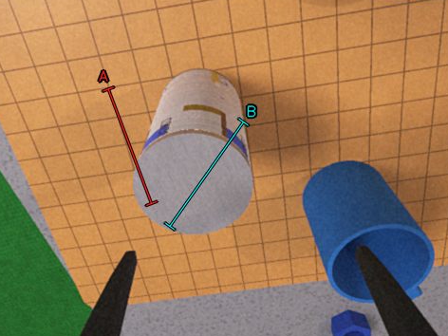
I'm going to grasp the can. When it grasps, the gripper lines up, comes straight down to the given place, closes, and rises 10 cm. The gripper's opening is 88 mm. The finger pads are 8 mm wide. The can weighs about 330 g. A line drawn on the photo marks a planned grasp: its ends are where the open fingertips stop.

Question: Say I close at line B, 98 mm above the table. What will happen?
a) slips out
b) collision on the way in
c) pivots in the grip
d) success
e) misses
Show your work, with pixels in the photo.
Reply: Open fingertips: (169, 226) and (243, 122)
Way in: clear.
The fingers overlap it by 24 mm from their tips.
Width at the pads: 65 mm
Once gripped, the pads press on it about 10° from head-on.
Weight: about 330 g
Center of mass: (197, 138), 9 mm horizontally from the middle of where it's gripped
The pads can hold that.
Answer: d
